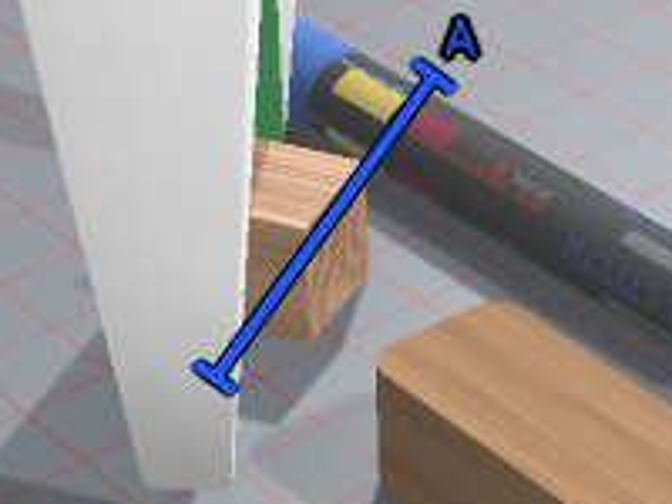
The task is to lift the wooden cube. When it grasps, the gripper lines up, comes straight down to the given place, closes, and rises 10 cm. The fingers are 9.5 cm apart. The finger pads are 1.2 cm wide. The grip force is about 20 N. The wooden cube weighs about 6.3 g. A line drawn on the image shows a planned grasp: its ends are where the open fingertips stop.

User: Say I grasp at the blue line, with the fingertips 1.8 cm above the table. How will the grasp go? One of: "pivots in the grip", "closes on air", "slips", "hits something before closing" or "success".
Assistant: success
